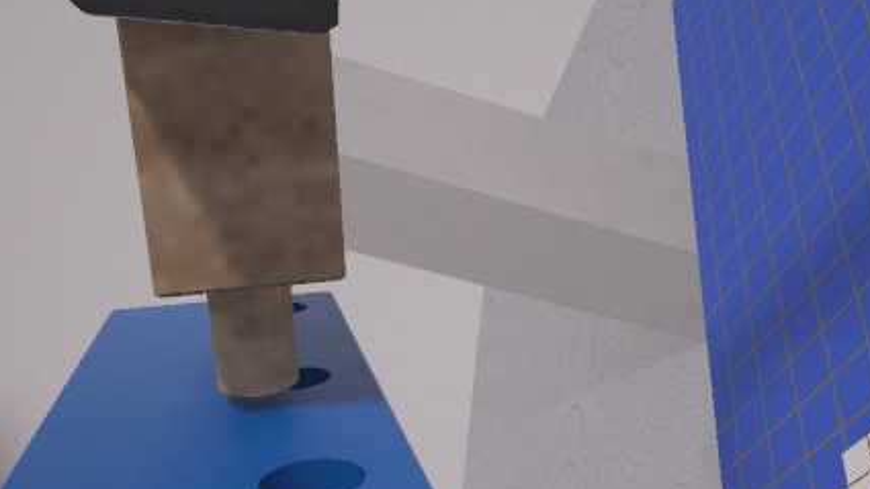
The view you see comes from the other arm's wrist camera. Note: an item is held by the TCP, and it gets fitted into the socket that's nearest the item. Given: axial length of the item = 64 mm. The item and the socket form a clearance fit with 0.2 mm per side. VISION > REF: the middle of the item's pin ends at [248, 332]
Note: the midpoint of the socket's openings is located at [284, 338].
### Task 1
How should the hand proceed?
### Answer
Tilt the item's tail end 5° away from the camera, pivoting on its tip. Twist it 2° clockwise, as seen from its tail end. Move the item 3.5 mm right and 5.5 mm away from the camera. Then guide it straight in.
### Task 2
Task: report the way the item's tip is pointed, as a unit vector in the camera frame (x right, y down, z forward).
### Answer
[0.01, 0.95, 0.31]
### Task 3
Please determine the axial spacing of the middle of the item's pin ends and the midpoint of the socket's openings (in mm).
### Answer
2.4 mm
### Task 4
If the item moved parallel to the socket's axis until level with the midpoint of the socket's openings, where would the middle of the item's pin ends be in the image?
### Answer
[250, 355]
